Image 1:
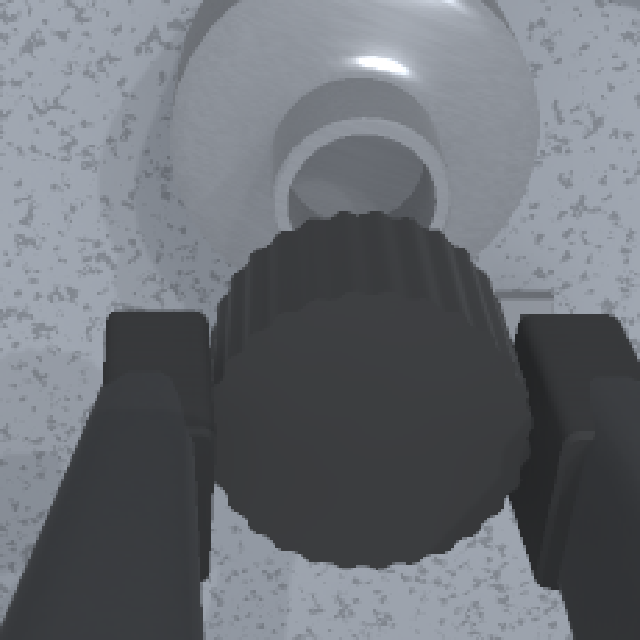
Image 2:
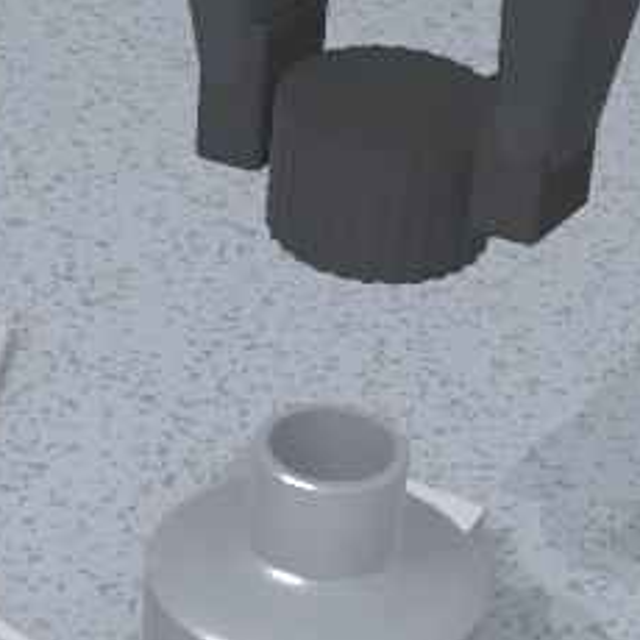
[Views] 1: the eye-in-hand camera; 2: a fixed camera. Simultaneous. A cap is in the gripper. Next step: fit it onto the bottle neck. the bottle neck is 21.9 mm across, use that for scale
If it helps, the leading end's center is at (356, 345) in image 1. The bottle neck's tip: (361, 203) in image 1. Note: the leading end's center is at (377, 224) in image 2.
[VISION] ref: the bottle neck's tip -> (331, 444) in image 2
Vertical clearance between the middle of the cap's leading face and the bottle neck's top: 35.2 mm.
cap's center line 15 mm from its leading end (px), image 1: (364, 419)
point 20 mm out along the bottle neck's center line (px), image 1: (372, 275)
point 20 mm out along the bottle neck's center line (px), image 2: (346, 320)
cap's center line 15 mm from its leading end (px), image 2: (389, 121)
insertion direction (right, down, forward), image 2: [-0.07, 0.77, 0.63]
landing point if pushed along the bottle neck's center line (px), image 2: (350, 449)
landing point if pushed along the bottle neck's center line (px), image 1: (339, 207)
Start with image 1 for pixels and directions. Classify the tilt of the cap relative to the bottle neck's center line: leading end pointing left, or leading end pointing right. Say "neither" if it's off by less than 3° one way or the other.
neither
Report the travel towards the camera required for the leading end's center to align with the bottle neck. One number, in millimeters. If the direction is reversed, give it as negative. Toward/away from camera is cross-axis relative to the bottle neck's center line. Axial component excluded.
0.1
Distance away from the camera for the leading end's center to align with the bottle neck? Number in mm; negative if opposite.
-0.1
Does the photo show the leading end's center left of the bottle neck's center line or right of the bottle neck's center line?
left
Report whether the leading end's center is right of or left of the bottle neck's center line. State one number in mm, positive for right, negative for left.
-2.6
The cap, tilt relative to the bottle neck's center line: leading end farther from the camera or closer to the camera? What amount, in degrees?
farther, 1°
